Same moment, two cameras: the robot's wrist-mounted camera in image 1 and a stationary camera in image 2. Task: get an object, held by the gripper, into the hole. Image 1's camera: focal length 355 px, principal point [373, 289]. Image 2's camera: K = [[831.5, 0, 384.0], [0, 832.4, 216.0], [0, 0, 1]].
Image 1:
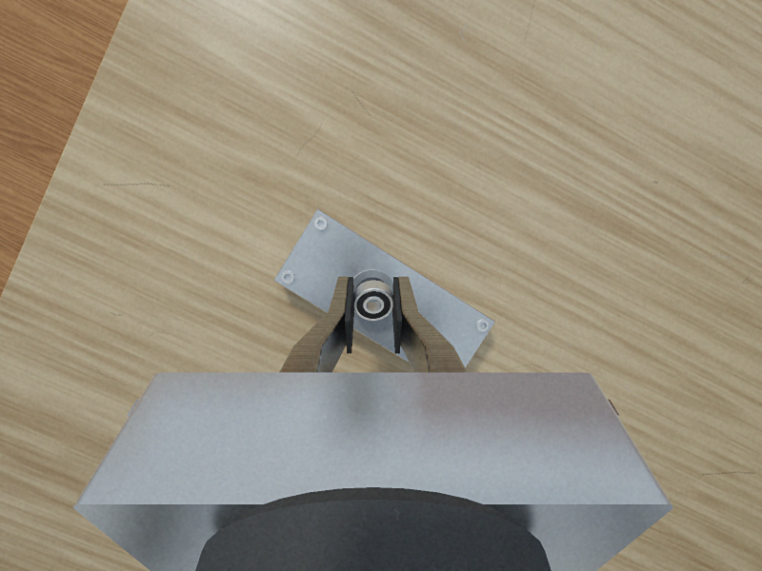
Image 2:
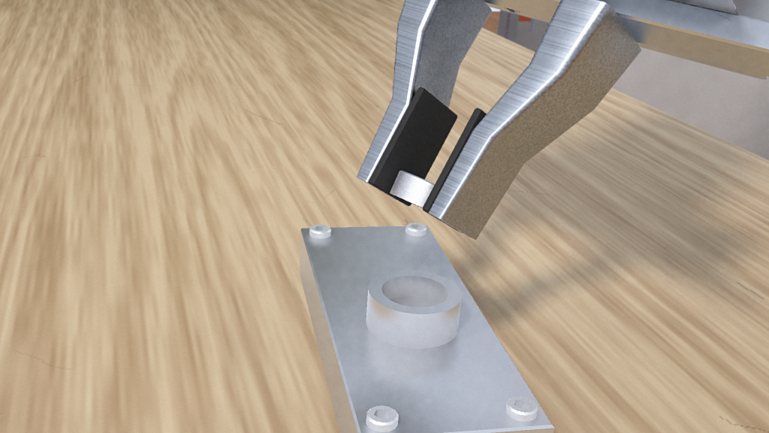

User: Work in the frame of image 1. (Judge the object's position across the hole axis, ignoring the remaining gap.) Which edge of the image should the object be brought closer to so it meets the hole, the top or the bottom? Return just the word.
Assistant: bottom
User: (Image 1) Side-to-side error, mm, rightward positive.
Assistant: -1 mm
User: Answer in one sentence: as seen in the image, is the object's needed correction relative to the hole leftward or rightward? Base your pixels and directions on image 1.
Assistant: Its needed correction is rightward.
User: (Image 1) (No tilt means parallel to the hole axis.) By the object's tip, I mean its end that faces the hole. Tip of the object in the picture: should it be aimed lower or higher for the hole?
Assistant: lower
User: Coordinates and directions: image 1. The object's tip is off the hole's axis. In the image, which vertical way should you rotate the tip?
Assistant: Down
